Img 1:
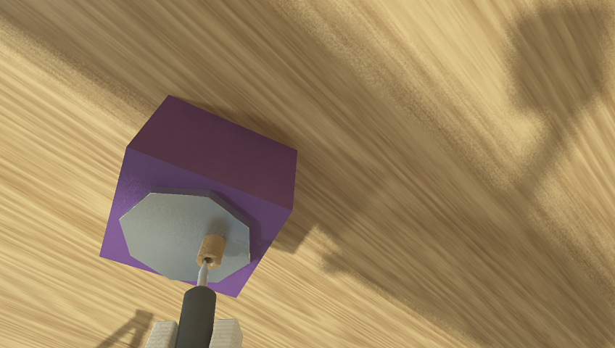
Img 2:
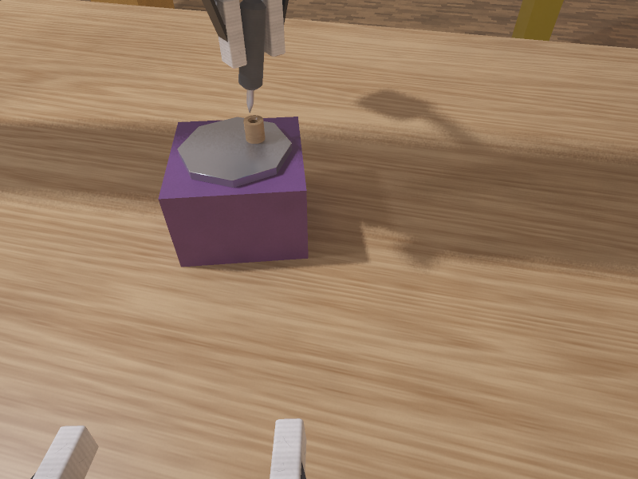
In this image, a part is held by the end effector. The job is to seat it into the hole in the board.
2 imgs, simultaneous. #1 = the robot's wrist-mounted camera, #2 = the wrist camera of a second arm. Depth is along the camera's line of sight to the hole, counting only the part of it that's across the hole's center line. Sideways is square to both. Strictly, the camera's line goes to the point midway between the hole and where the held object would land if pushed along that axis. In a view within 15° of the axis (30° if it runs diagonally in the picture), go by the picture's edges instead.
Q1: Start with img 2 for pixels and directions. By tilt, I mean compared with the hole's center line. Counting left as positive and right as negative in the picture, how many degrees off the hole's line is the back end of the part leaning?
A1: -7.8°

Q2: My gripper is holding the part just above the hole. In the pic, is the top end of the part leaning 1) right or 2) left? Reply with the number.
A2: 1

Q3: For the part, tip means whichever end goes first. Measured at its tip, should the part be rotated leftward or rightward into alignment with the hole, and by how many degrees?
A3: Rightward, 7.8°

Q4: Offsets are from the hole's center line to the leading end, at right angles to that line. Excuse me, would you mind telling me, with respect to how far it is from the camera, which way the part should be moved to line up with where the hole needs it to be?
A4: Nearer the camera

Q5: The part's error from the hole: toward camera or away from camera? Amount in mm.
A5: Away from camera, 3.2 mm.

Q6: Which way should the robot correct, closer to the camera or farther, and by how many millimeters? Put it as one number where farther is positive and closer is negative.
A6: -3.2 mm

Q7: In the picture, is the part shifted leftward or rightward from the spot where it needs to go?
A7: It's shifted leftward.

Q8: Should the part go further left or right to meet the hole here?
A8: right
